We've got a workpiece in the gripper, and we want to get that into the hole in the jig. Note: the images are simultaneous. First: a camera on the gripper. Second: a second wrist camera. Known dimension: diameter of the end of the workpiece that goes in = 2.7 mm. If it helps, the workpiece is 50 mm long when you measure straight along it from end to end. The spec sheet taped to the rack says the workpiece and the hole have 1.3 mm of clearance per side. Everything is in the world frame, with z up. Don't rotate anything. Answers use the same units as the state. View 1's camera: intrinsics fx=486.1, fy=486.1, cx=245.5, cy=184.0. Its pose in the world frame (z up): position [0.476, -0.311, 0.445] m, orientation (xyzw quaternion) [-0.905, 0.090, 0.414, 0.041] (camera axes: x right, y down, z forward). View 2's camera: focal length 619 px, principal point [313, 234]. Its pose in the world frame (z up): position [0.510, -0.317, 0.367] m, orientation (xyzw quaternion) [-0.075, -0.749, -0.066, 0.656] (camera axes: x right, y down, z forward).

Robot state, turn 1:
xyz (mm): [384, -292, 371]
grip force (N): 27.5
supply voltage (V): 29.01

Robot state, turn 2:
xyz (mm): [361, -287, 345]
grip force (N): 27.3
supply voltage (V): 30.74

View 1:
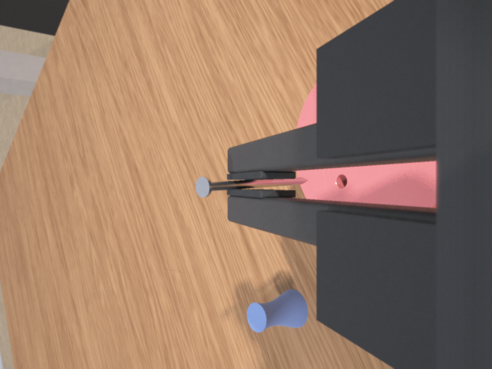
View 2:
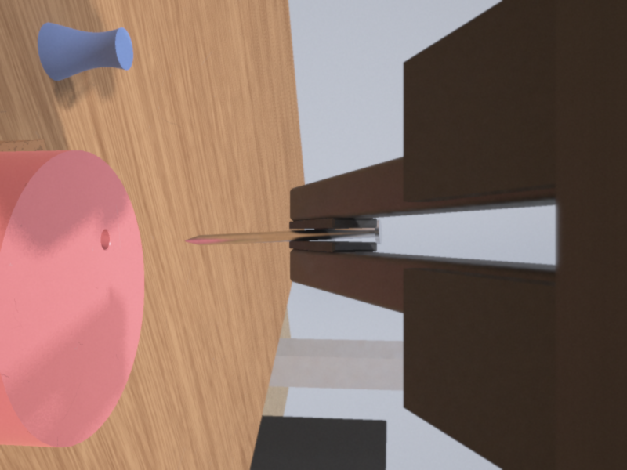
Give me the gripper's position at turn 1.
[384, -292, 371]
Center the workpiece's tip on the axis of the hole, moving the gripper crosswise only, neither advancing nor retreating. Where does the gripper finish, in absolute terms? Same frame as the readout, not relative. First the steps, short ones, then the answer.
Now at [361, -287, 345]
Move by [-3, 0, 0]
x: 361 - 3 = 358
y: -287 + 0 = -287
z: 345 + 0 = 345
=> [358, -287, 345]
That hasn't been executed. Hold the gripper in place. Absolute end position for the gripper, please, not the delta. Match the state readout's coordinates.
[361, -287, 345]
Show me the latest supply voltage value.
30.74 V
